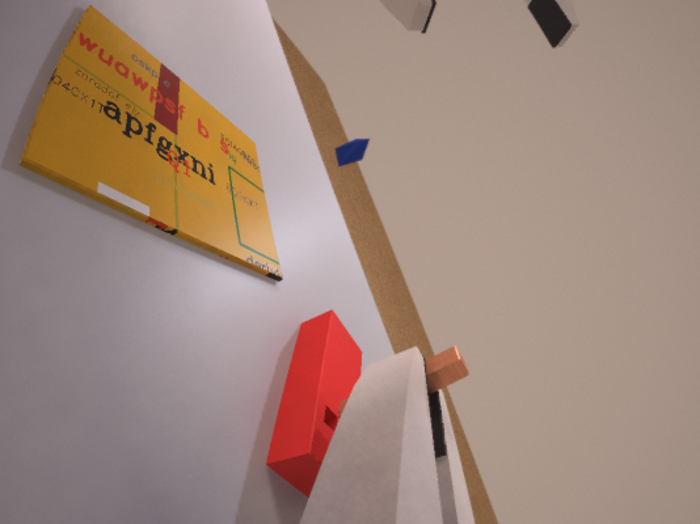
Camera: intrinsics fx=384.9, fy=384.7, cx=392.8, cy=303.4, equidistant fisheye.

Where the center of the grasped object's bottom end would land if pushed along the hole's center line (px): (328, 421)
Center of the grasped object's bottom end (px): (343, 416)
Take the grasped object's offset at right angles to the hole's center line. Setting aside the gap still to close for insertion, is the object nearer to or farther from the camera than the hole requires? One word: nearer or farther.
nearer
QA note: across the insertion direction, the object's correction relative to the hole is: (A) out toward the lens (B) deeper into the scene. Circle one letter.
B
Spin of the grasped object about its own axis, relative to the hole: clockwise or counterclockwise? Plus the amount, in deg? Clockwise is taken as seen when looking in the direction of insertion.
Hard to tell from this view: probably between 23 deg clockwise and 6 deg counterclockwise. A closer look or another angle would help.
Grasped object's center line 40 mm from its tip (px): (451, 365)
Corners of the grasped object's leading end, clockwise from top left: (339, 403), (349, 415), (348, 428), (338, 416)
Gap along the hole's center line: 6.2 mm
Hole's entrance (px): (331, 419)
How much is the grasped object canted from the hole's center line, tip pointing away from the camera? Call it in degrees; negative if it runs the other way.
-1
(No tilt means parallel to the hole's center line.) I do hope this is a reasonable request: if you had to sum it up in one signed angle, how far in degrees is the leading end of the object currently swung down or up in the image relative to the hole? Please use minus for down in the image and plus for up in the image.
-5°
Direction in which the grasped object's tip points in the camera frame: [-0.87, 0.47, 0.18]
